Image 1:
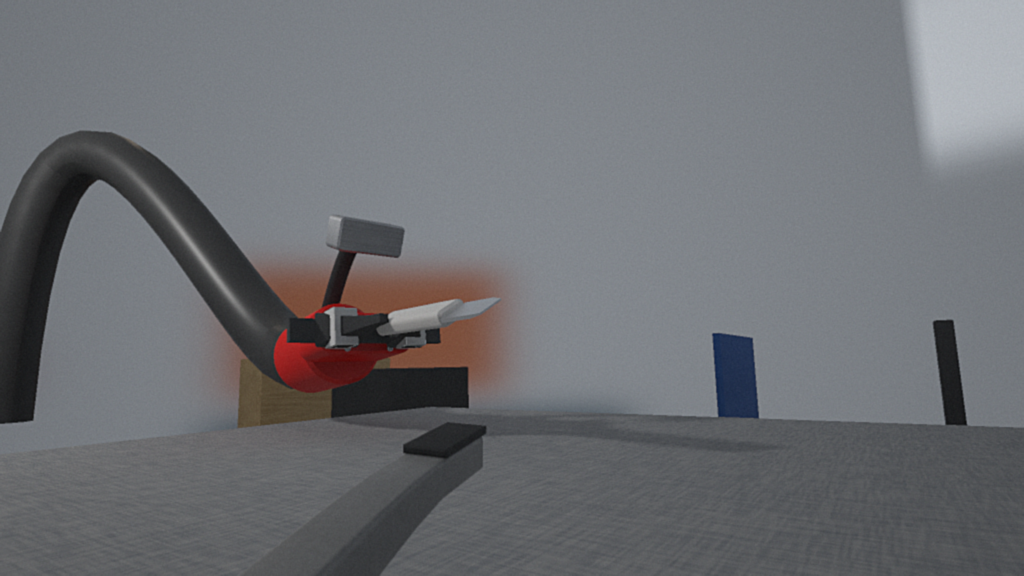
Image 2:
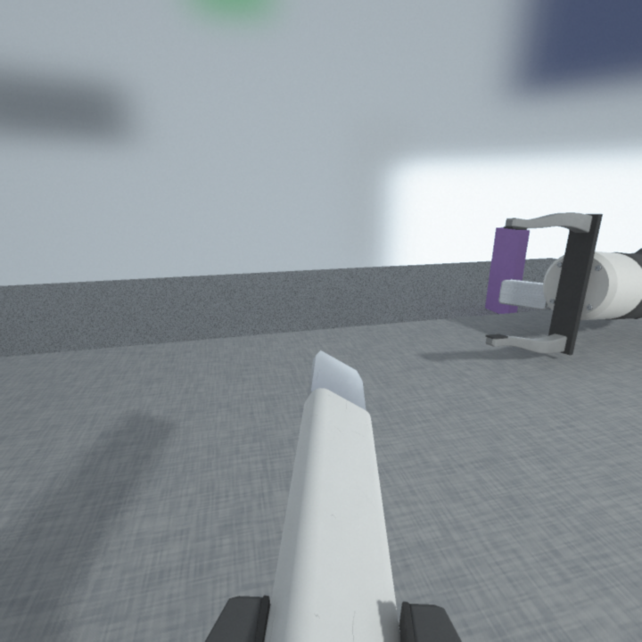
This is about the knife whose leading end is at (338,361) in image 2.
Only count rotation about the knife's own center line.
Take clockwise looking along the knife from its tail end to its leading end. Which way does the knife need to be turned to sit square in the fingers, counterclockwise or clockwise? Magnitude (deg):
counterclockwise, 31 degrees

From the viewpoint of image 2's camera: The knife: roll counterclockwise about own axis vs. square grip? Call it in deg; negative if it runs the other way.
-31

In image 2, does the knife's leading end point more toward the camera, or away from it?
away

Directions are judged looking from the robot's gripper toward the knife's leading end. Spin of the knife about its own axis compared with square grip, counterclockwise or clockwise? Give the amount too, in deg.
clockwise, 31 degrees

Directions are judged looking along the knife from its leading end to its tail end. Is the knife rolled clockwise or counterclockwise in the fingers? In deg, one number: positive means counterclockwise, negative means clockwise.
31
